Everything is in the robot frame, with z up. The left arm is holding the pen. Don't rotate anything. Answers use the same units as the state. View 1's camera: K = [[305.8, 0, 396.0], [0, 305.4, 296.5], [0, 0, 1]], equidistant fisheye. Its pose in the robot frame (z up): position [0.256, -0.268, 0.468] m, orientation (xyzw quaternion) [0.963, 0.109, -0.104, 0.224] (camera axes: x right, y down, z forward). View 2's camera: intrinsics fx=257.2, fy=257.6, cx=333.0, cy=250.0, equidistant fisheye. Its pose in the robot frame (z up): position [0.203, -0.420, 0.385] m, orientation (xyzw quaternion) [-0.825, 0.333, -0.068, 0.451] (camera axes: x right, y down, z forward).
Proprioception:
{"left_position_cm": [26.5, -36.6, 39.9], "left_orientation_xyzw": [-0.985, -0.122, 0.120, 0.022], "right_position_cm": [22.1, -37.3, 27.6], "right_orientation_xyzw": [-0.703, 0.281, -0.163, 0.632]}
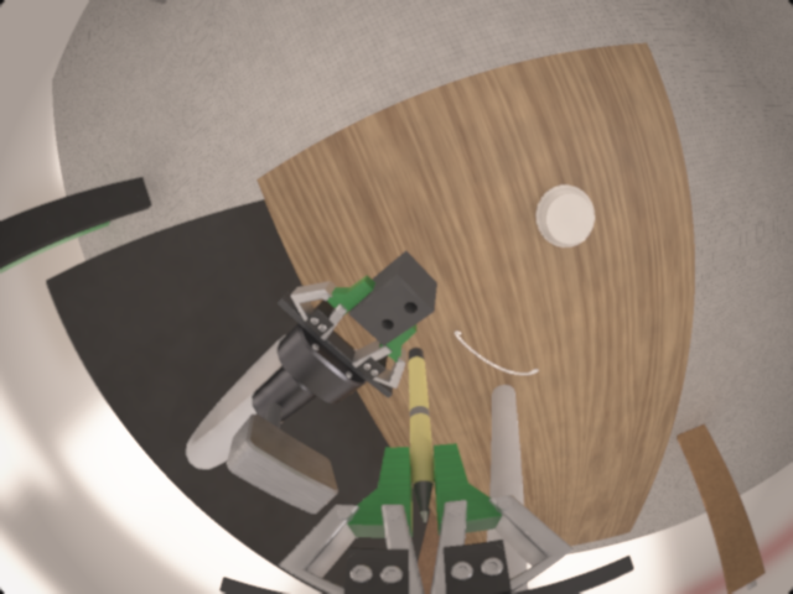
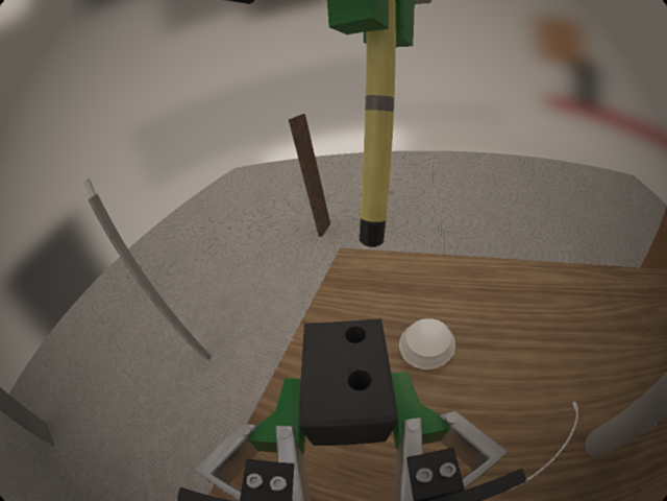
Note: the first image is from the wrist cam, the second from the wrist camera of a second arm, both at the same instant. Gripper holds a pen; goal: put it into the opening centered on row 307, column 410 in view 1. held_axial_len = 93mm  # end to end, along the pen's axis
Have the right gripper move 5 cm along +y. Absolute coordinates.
[22.1, -32.3, 27.6]
